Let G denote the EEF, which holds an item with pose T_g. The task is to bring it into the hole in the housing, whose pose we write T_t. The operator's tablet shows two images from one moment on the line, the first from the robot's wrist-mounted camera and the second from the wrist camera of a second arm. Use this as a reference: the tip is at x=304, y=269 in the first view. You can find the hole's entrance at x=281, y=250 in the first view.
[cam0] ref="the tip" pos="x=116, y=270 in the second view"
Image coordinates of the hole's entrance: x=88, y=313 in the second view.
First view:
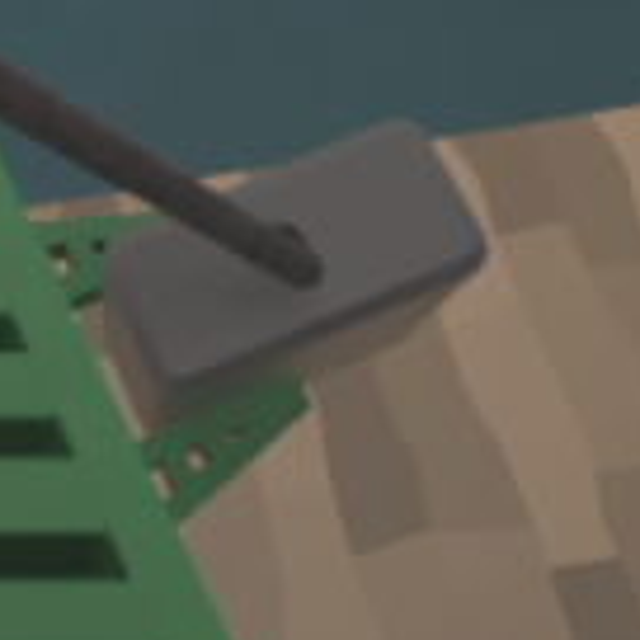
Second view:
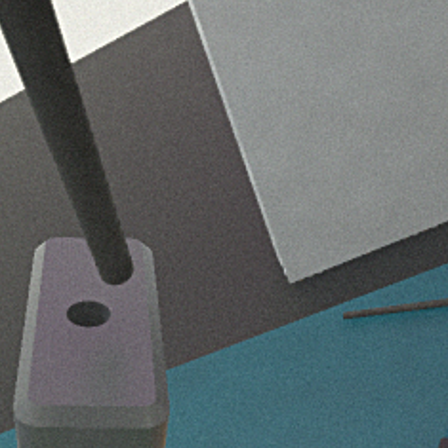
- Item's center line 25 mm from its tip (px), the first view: x=210, y=214
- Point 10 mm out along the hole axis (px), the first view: x=289, y=233
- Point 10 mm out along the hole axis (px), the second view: x=88, y=251
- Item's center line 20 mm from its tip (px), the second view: x=80, y=167
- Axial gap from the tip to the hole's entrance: 7.1 mm
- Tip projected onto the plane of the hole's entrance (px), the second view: x=114, y=313
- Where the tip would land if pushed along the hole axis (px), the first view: x=297, y=279
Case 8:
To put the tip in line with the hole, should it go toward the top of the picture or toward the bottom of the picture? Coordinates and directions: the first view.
Up
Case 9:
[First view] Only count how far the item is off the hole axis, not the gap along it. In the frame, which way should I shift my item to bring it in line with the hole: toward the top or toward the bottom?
top
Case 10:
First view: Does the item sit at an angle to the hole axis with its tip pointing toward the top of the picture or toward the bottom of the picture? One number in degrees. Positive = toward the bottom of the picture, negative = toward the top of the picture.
5
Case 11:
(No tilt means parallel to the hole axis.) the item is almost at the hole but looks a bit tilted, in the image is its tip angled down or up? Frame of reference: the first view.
its tip is angled down.
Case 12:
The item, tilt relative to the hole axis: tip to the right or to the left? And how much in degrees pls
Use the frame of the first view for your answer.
27 degrees right
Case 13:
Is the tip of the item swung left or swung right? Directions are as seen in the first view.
It's swung right.
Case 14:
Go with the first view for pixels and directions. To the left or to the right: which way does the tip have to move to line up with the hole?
Left
